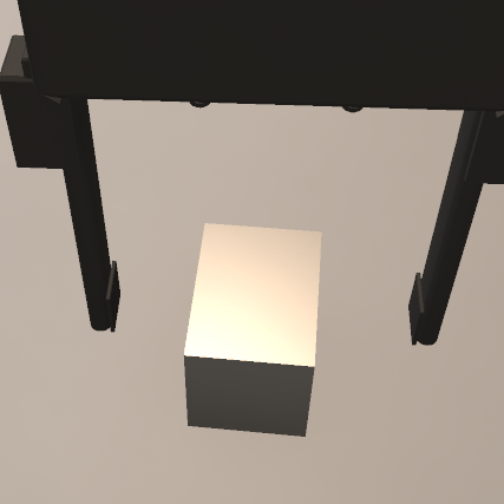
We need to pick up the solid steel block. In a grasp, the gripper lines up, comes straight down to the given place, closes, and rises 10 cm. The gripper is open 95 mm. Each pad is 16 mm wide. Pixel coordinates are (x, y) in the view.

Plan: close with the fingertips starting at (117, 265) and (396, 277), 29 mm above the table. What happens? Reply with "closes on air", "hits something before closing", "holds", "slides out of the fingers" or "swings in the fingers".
holds
